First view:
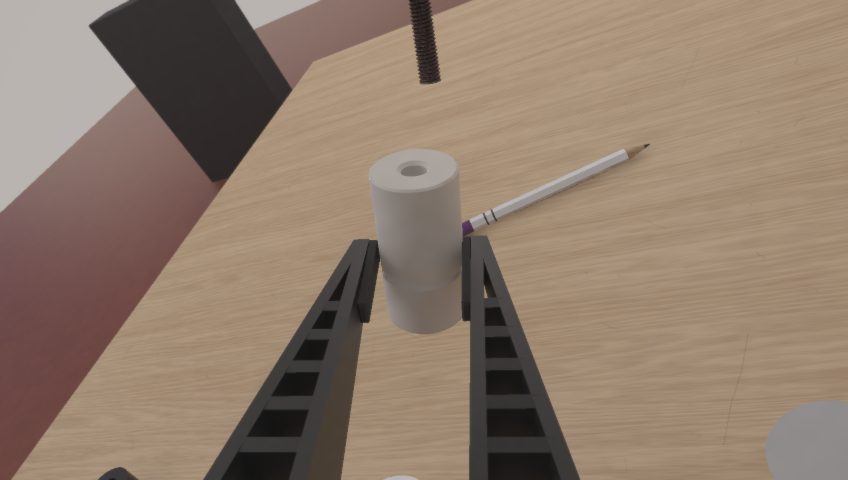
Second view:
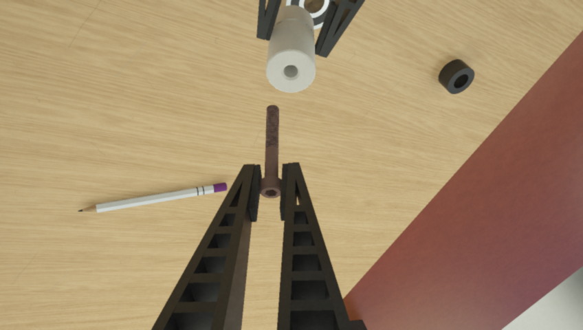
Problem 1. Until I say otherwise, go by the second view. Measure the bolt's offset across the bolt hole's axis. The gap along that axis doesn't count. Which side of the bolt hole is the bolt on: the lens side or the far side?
the far side

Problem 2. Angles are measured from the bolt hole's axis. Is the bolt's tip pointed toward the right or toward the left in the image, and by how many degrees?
Toward the left, 2°

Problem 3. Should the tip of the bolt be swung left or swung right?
It should be swung right.

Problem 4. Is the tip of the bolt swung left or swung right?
It's swung left.

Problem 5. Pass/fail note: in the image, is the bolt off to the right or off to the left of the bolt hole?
Off to the left

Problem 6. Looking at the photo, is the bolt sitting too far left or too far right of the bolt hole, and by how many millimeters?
Too far left, 5.0 mm

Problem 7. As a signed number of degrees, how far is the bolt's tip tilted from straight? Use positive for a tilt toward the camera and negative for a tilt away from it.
+10°
